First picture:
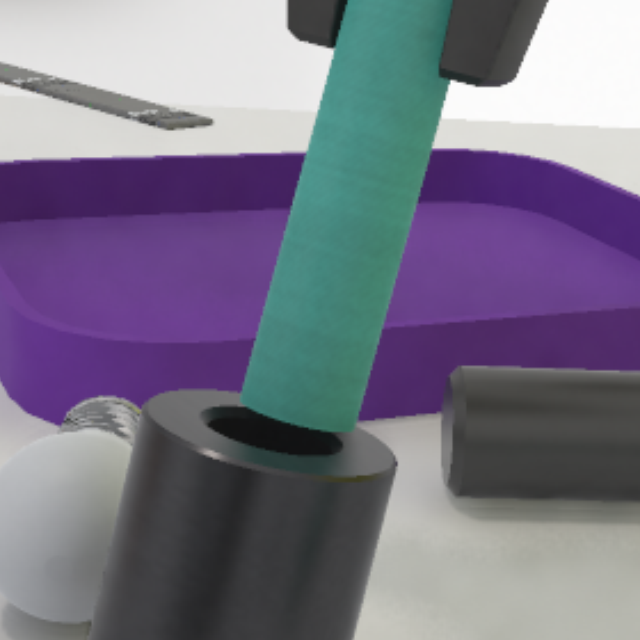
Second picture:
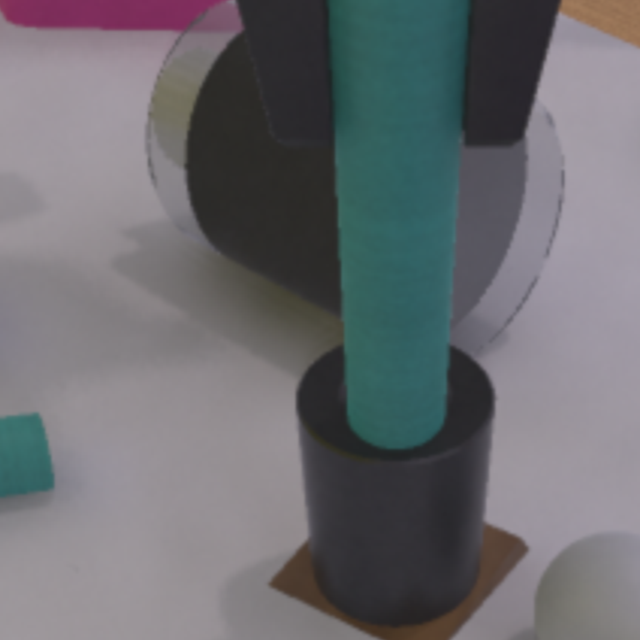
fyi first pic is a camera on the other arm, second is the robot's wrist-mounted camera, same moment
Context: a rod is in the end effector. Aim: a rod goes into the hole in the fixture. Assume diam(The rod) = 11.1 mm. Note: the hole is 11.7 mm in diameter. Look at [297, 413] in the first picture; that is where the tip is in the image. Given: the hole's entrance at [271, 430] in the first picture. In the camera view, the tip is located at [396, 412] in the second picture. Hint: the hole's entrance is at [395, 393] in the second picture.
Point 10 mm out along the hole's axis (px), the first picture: [297, 325]
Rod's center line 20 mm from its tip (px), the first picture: [353, 208]
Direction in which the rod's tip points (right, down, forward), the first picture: [-0.27, 0.96, 0.04]
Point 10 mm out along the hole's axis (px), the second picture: [395, 321]
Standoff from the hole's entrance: 0.1 cm
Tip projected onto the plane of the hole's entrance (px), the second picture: [396, 419]
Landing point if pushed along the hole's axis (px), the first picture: [294, 423]
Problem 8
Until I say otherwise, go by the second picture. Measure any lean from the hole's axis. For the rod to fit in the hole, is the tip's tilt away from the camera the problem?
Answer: Yes
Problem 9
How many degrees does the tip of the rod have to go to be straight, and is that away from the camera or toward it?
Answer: 4.4°, toward the camera
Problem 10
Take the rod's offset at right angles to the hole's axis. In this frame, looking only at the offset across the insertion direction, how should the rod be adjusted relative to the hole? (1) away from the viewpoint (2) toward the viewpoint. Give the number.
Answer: 1
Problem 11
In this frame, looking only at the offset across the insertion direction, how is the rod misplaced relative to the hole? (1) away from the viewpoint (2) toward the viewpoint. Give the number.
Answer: 2
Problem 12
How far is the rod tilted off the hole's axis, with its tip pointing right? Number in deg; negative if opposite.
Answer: -0.3
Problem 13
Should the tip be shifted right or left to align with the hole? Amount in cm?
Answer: 0.0 cm
